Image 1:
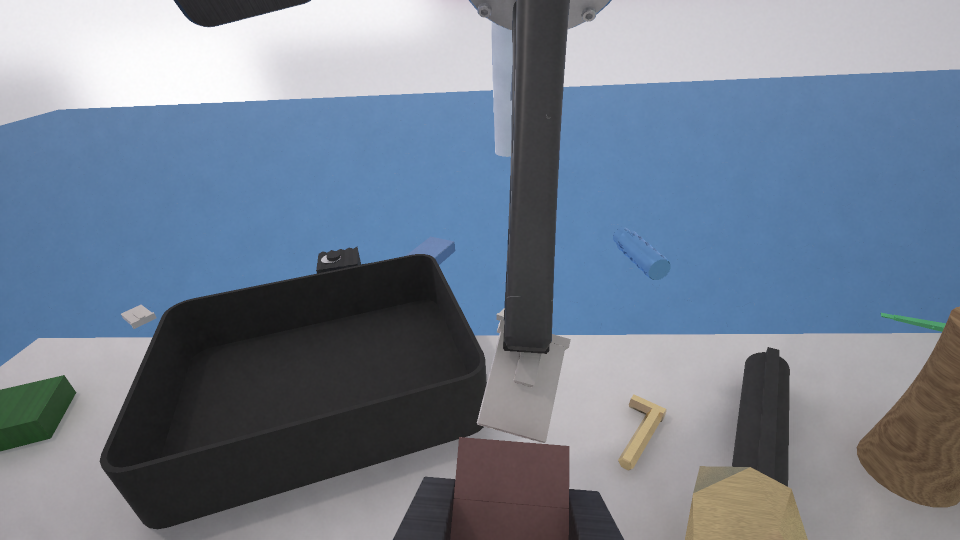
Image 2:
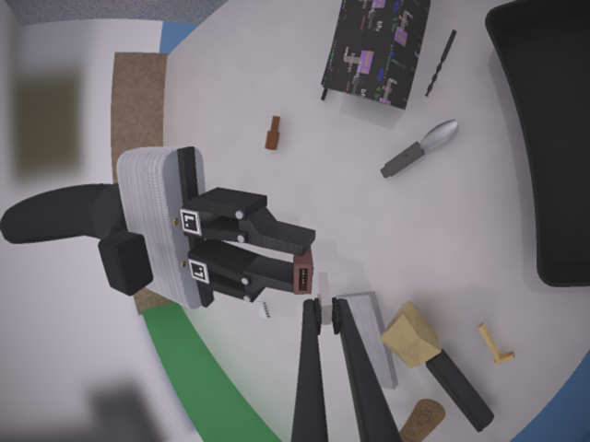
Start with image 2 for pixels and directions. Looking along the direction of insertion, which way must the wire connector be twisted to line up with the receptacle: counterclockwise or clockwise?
clockwise

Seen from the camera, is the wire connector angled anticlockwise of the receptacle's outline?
Yes

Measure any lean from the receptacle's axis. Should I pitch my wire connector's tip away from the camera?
Yes.

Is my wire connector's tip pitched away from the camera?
No.

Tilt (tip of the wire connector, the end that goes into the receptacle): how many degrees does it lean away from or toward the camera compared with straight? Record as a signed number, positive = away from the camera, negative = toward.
-11°

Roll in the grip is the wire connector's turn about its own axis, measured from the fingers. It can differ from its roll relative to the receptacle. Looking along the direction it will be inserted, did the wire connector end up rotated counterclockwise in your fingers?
Yes

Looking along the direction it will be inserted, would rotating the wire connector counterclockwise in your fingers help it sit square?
No

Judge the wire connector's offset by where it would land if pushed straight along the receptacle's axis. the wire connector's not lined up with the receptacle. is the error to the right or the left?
to the right

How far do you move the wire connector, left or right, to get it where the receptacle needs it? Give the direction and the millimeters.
10.3 mm left
